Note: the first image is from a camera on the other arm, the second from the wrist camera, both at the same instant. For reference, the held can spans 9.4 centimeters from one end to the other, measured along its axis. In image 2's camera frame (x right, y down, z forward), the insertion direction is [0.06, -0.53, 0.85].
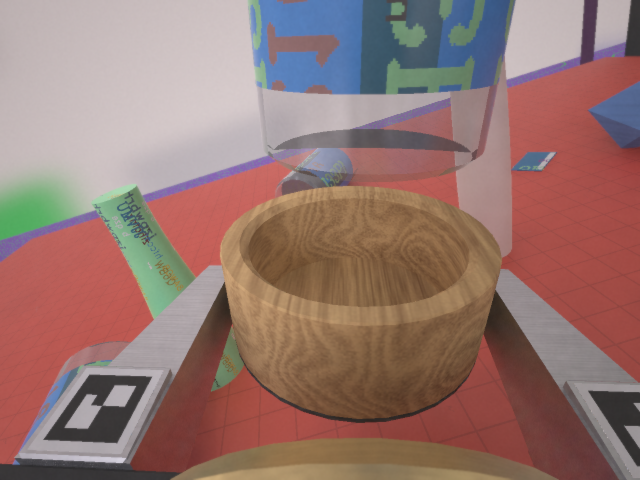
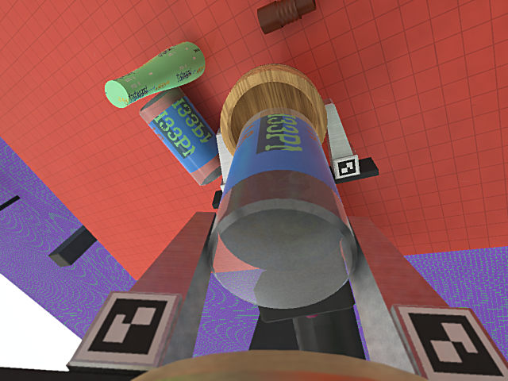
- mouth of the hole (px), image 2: (273, 127)
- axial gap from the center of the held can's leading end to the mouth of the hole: 0.0230 m
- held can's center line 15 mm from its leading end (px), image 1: (372, 75)
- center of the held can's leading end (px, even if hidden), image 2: (277, 146)
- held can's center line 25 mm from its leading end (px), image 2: (278, 164)
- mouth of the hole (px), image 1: (356, 232)
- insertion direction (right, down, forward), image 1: [0.02, 0.87, 0.48]
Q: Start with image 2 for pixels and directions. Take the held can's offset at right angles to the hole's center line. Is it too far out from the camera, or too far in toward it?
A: Too far out from the camera, 3.3 mm.
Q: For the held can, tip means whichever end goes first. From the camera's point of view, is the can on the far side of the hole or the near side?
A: The far side
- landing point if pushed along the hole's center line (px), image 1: (365, 239)
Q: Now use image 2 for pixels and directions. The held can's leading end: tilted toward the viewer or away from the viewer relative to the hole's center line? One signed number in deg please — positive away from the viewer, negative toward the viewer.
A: 0
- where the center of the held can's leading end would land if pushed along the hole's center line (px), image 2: (277, 132)
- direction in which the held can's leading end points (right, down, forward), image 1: [0.02, 0.87, 0.48]
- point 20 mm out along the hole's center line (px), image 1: (358, 157)
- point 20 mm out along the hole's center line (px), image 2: (272, 138)
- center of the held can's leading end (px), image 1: (369, 149)
